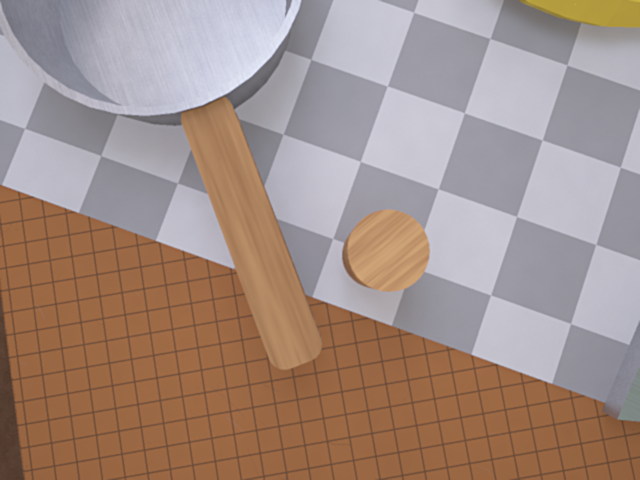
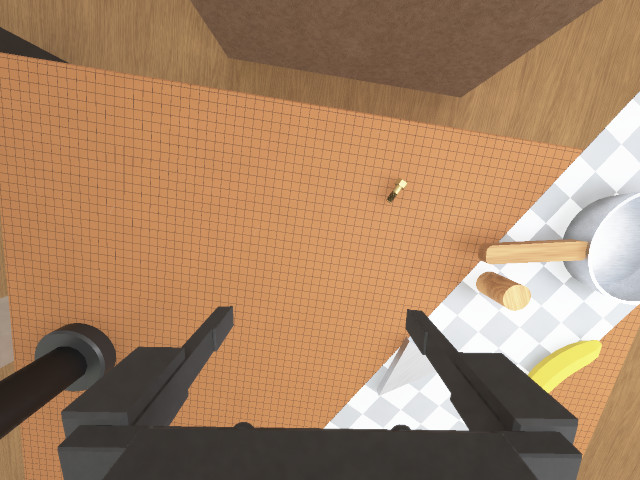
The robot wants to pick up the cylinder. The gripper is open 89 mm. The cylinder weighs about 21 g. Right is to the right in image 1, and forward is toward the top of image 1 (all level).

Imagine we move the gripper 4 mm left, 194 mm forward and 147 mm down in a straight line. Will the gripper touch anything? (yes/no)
yes
